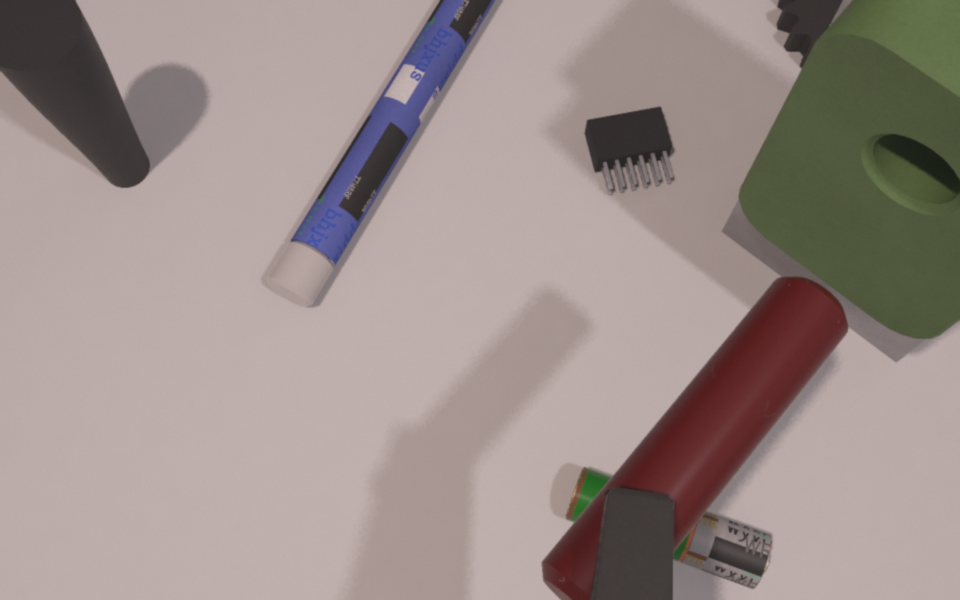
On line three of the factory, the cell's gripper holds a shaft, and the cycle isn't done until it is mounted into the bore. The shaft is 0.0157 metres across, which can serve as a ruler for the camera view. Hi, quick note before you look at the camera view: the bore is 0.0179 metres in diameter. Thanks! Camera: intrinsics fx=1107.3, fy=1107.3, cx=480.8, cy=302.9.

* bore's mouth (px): [910, 175]
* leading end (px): [816, 299]
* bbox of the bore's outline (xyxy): [868, 139, 955, 209]
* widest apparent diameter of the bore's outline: 98 px
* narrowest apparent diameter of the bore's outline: 54 px
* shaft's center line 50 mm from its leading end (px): [645, 510]
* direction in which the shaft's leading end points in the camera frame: [0.65, -0.71, 0.25]
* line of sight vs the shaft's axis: 64 deg
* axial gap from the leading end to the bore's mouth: 31.9 mm
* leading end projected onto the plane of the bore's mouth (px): [914, 178]

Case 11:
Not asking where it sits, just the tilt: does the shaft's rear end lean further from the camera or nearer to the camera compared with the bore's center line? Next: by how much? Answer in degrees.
0 deg

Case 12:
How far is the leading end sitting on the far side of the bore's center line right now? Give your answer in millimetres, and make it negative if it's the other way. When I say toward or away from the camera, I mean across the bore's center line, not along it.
0.1
